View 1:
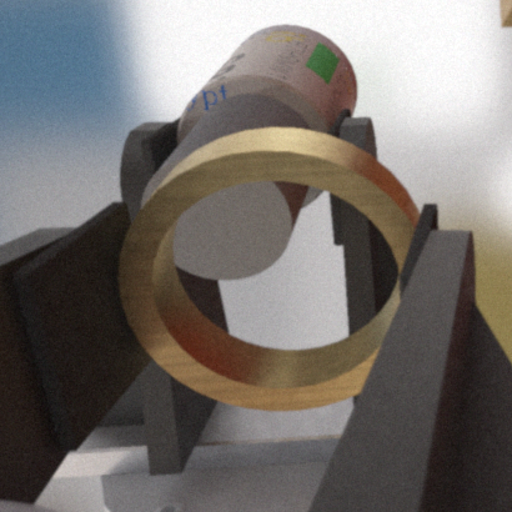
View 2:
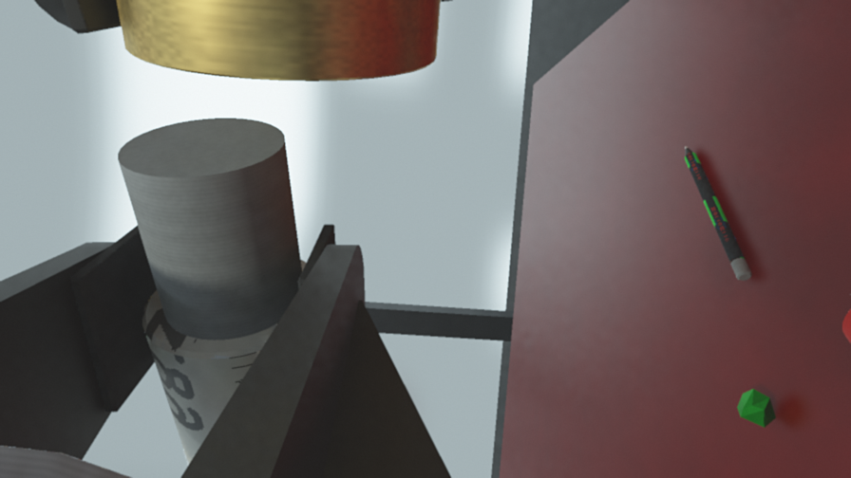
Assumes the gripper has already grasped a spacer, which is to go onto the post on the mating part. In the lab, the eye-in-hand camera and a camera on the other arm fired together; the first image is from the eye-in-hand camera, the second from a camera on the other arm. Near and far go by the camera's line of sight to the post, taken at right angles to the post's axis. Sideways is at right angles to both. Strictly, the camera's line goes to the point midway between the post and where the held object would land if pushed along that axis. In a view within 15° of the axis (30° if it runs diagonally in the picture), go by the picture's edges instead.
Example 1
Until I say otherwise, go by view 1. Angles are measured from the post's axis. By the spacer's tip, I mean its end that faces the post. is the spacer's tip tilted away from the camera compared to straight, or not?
yes

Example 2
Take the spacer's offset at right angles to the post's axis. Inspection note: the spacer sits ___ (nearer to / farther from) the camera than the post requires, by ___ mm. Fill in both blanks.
Nearer to, 6.8 mm

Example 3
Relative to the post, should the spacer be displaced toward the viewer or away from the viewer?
Away from the viewer

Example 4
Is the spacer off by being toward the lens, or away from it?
Toward the lens, 6.8 mm.

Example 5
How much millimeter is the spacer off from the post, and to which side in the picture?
10.9 mm to the right

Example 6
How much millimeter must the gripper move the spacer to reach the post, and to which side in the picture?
10.9 mm to the left

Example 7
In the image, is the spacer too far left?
No
